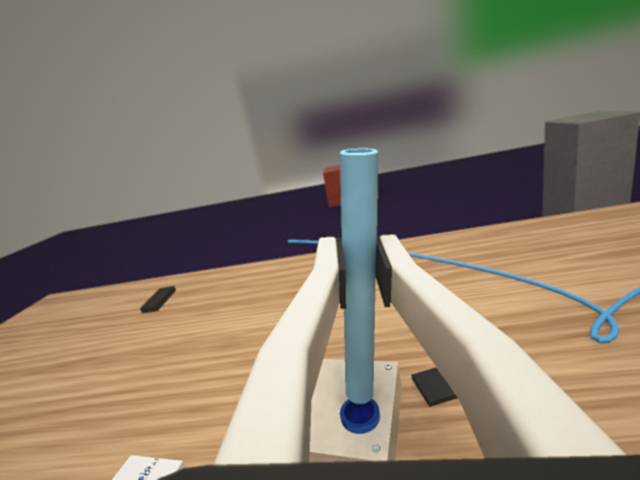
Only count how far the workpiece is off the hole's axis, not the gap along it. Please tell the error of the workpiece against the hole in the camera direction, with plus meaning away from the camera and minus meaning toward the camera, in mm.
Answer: +6.4 mm
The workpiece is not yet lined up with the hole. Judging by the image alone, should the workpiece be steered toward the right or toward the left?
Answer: Toward the left
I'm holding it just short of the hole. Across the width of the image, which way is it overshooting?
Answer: To the right.
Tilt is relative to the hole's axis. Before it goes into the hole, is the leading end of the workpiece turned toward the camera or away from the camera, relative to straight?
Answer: away
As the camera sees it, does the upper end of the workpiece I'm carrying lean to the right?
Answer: Yes
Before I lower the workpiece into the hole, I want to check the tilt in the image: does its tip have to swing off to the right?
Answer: Yes
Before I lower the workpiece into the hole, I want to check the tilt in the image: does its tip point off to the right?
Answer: No
